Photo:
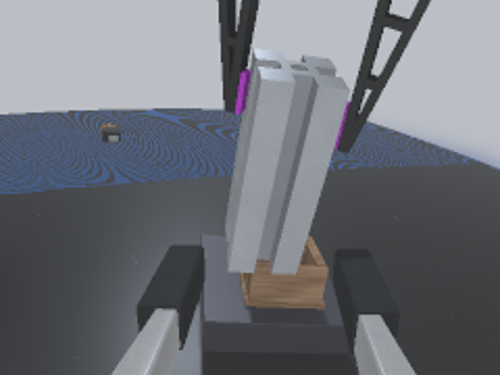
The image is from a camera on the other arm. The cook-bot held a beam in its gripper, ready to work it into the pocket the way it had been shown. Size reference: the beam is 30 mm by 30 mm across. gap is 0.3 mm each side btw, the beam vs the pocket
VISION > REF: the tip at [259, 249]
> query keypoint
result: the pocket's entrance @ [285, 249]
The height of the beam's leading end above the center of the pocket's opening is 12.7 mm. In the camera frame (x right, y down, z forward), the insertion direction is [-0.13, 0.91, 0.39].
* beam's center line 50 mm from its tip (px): [279, 156]
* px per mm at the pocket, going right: 1.9
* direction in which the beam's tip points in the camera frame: [-0.16, 0.75, 0.64]
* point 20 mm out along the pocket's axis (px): [291, 214]
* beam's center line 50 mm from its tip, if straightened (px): [274, 142]
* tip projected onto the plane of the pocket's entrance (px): [255, 273]
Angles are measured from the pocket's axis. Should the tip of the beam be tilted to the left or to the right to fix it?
The tip should be tilted to the right.
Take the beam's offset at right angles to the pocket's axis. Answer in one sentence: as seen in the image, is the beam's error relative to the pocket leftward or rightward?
Its error is leftward.
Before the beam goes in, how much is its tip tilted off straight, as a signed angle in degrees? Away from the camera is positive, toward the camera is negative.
+16.8°
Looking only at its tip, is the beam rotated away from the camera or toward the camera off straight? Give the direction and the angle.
Away from the camera, 16.8°
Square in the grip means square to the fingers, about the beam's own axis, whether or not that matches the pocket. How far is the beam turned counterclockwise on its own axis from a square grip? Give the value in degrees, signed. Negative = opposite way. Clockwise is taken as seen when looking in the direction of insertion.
29.1
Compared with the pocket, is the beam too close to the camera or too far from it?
Too close
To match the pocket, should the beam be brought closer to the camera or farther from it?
Farther
